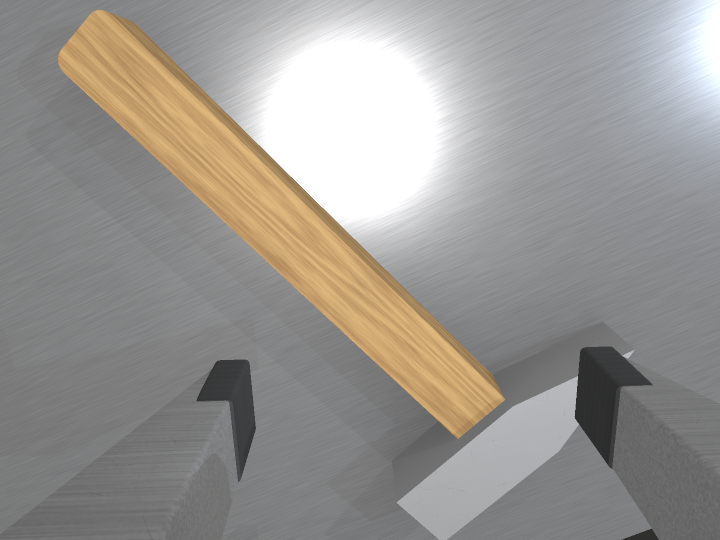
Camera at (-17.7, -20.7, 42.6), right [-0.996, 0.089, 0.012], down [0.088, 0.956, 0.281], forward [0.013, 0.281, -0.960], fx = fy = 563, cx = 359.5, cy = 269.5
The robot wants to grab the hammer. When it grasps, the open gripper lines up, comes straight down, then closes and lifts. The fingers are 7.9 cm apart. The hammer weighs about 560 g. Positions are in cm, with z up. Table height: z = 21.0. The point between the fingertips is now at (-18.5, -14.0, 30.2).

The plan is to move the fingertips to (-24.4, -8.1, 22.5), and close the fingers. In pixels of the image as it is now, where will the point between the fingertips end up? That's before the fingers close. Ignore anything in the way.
(549, 414)

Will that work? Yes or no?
No
